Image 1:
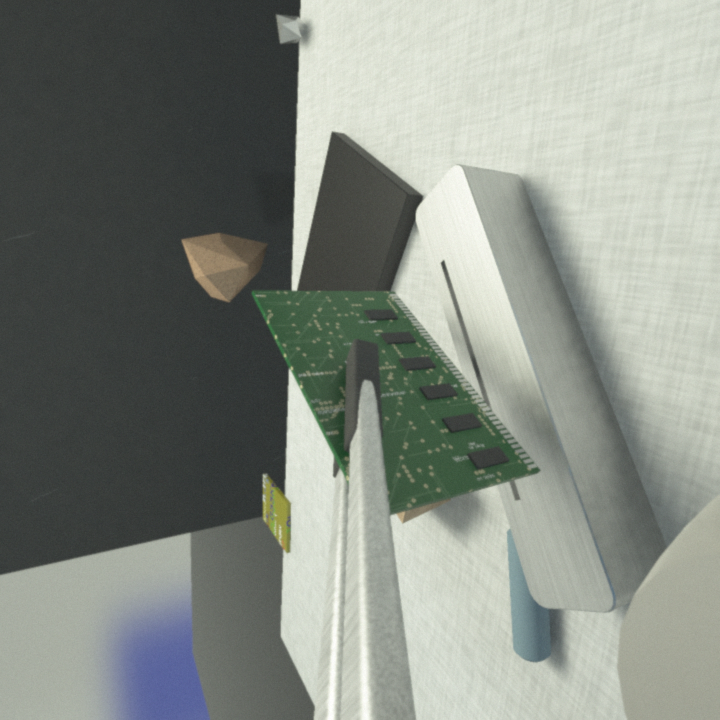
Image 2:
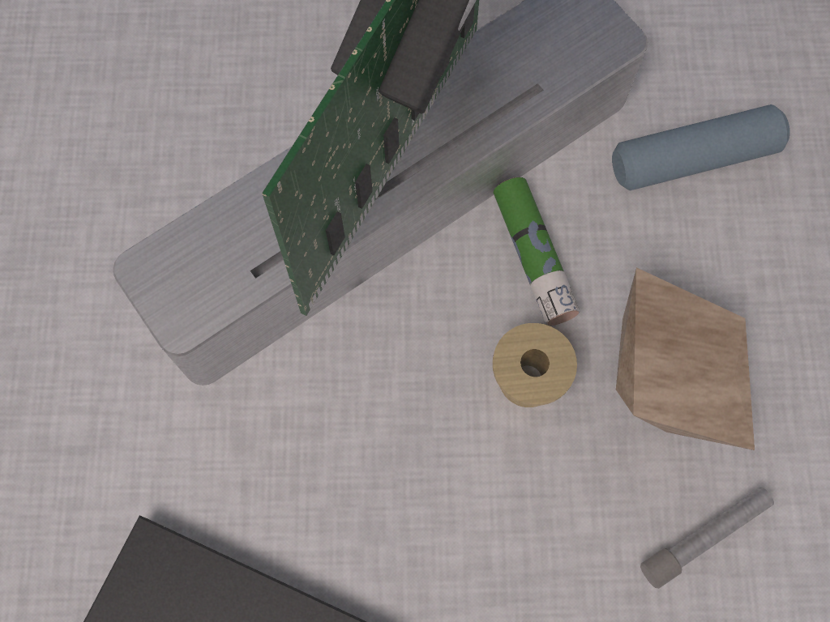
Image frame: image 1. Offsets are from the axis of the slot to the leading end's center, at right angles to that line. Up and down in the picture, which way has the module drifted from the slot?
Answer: Up

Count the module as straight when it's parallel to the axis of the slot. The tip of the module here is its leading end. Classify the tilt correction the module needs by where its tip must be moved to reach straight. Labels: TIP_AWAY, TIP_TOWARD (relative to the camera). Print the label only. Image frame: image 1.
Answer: TIP_TOWARD

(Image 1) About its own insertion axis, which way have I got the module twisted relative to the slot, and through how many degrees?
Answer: Counterclockwise, through 27 degrees.
